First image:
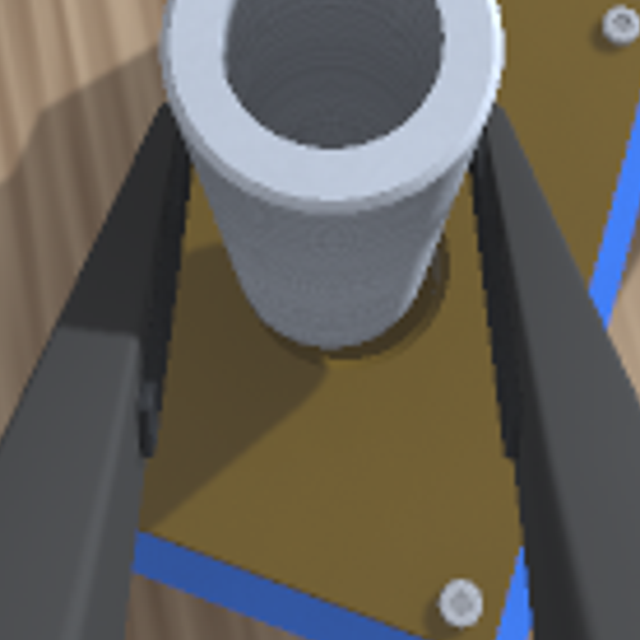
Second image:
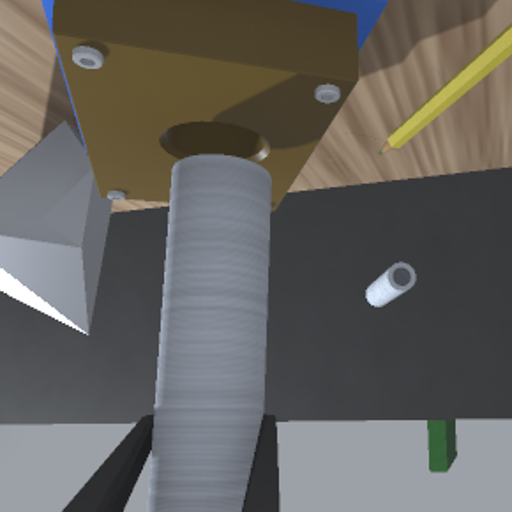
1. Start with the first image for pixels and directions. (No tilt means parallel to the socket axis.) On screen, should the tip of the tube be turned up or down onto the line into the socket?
down

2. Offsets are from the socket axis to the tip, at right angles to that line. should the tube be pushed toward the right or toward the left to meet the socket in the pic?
toward the right

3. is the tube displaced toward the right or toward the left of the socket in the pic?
toward the left
